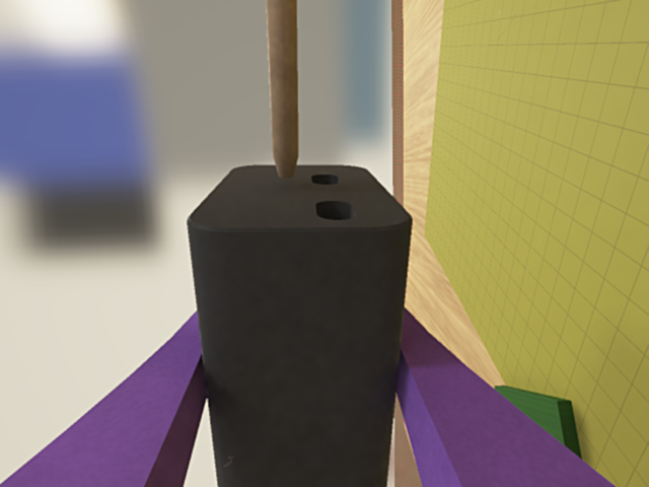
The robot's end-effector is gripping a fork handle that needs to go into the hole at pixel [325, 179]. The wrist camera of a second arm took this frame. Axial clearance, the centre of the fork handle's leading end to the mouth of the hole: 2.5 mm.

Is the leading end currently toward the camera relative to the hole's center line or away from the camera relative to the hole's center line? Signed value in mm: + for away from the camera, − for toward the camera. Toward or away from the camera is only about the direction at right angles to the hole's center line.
-7
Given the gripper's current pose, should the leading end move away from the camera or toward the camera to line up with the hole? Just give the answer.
Away
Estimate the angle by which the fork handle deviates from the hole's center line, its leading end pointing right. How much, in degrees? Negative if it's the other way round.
0
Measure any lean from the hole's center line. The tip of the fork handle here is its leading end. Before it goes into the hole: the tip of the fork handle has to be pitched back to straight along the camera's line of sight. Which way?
Toward the lens
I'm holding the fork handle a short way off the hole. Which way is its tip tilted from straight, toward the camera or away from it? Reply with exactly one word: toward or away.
away
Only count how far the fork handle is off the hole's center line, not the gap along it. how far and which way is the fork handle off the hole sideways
7 mm left
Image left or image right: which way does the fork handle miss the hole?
Image left
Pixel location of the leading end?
(286, 173)
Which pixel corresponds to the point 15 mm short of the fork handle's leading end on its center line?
(284, 84)
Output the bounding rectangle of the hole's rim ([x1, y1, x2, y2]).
[311, 174, 340, 184]
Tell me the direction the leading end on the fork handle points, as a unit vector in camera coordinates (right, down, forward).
[-0.02, 0.89, 0.45]
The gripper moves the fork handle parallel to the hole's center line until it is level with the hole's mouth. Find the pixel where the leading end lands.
(286, 186)
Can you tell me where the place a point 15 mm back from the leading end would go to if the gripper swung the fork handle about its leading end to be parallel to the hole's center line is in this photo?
(284, 84)
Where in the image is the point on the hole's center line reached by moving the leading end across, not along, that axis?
(325, 166)
